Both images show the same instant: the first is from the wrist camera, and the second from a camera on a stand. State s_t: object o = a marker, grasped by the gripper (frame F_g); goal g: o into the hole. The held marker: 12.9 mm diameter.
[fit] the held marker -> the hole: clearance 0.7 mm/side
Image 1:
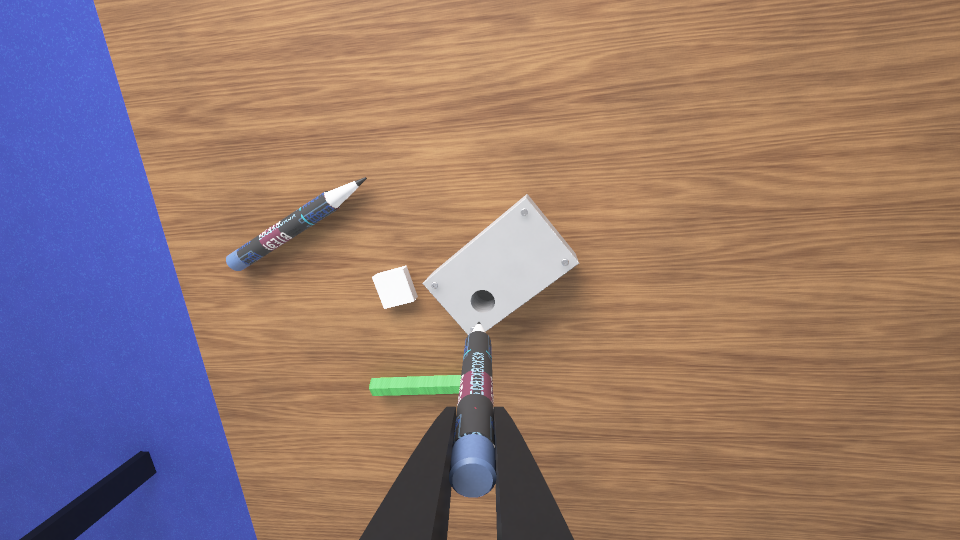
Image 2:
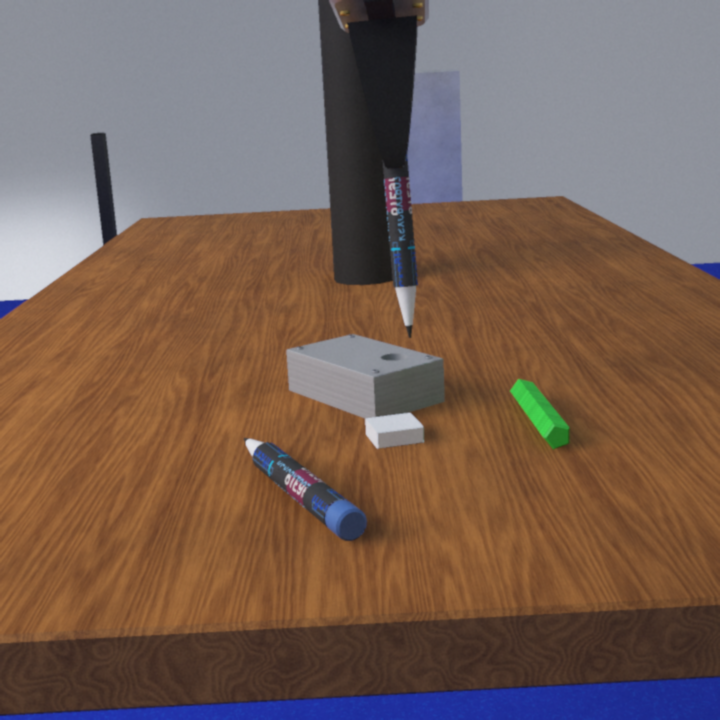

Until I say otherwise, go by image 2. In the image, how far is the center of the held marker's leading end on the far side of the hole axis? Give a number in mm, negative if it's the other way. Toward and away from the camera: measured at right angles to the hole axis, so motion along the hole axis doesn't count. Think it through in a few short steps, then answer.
Image 2: leading end at (410, 337), hole at (394, 356)
Image 1: leading end at (478, 322), hole at (482, 301)
Let g be the gap along the axis, d the offset away from image 2's camera, and s the offset to the right in image 2
s ≈ 8.8 mm
In image 2 it looks 9.7 mm out along the axis: 0.96 g + 0.26 d = 9.7
In image 1 it looks 2.4 mm across the axis (right is positive): 0.93 d + 0.37 s = 2.4
Solving: g = 10.4 mm, d = -0.9 mm
Final answer: -0.9
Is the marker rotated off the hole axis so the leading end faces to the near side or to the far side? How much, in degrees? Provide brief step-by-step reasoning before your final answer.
If it were straight, the marker would be seen about 76° from end-on
It's seen about 84° from end-on
Its rear end leans 84 - 76 = 8° to the far side, so its leading end points to the near side
Final answer: 8 deg to the near side
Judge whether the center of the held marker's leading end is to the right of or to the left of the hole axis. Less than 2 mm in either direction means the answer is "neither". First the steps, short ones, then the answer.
Leading end at (410, 337), hole at (394, 356)
Gap along the axis ≈ 10.3 mm
Pushed straight in, it lands at (410, 356)
Its miss has a component of 16.7 px right
Scale that way ≈ 1.89 px/mm
Offset = 16.7 / 1.89 = 8.8 mm
Final answer: Right
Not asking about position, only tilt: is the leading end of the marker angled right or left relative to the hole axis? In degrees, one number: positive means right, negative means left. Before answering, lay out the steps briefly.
Leading end at (410, 337)
50 mm back along its center line: (402, 242)
If it were straight, that would be at (406, 243)
The difference has a component of 4.3 px left
At about 1.94 px/mm, that's 4.3 / 1.94 = 2.2 mm
Its rear end leans asin(2.2 / 50) = 3° that way, so its leading end points right
Final answer: 3
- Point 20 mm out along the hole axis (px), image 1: (477, 314)
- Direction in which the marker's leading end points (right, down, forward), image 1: [0.00, -0.23, 0.97]
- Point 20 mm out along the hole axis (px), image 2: (392, 320)
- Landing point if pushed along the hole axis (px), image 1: (481, 315)
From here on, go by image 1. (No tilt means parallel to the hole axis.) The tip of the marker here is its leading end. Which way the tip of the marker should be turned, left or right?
It should be turned to the right.
